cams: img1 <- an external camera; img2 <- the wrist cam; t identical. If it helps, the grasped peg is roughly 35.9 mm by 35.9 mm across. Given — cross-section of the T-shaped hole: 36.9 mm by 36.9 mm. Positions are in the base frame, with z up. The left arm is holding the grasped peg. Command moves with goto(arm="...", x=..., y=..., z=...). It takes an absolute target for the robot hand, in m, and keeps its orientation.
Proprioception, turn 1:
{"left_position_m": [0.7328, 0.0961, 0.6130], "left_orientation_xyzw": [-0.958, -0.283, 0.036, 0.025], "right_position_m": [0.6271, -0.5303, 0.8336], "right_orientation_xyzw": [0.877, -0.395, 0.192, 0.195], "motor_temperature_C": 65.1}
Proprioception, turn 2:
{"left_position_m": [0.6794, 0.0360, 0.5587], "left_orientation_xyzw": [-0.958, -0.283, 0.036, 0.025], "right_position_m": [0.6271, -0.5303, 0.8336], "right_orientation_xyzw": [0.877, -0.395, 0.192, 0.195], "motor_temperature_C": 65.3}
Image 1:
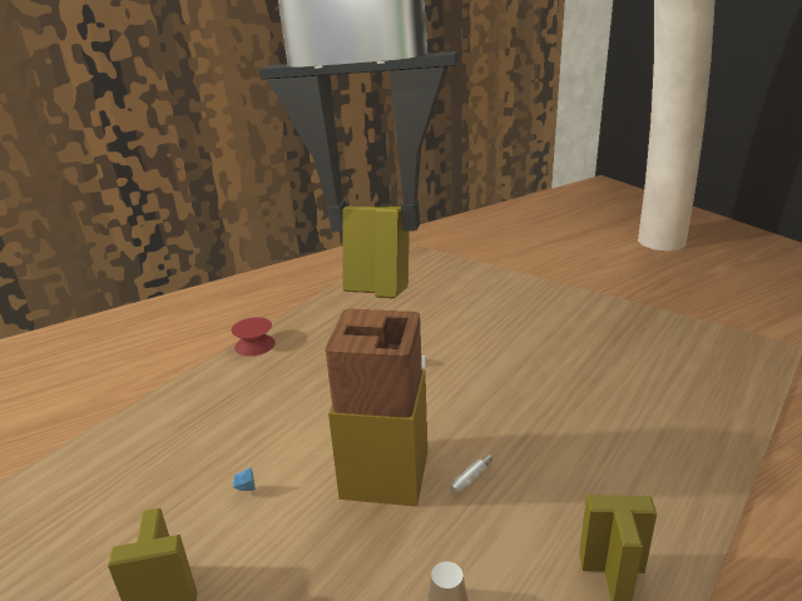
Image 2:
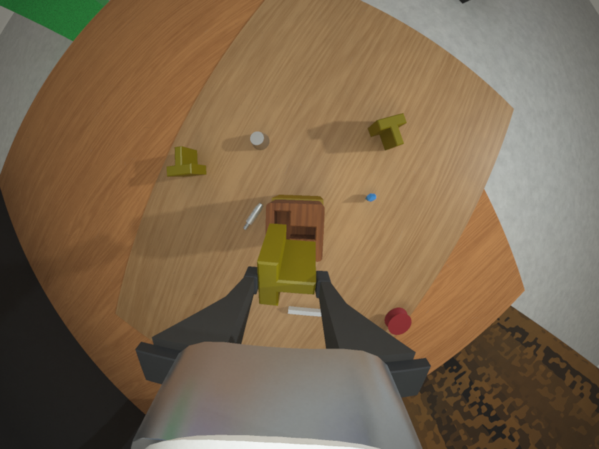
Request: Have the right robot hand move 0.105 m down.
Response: goto(arm="right", x=0.6271, y=-0.5303, z=0.7286)
